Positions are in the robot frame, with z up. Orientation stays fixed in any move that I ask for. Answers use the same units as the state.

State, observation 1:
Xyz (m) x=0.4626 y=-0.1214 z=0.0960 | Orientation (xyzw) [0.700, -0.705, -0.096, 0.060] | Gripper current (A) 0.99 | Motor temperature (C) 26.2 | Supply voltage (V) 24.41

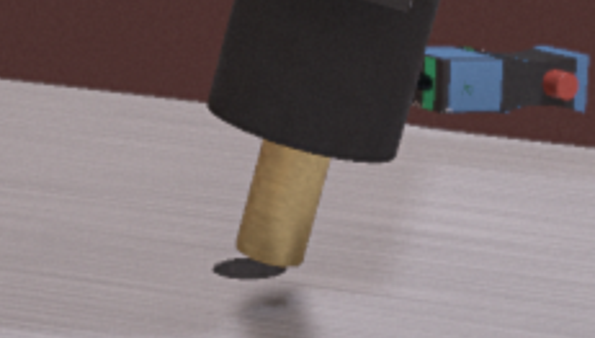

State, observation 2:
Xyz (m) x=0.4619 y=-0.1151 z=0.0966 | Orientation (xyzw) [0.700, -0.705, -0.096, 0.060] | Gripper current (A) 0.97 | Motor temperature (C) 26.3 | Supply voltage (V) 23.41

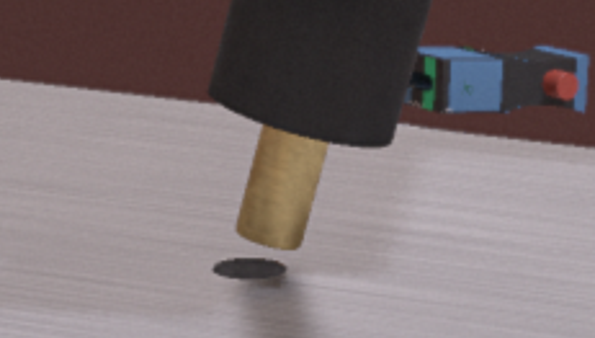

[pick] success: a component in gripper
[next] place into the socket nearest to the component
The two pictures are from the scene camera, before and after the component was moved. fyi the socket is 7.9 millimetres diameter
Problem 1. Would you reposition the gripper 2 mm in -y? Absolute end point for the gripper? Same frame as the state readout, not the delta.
x=0.4619 y=-0.1171 z=0.0966
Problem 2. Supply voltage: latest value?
23.41 V
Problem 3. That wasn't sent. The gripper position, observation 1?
x=0.4626 y=-0.1214 z=0.0960
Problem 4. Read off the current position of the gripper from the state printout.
x=0.4619 y=-0.1151 z=0.0966
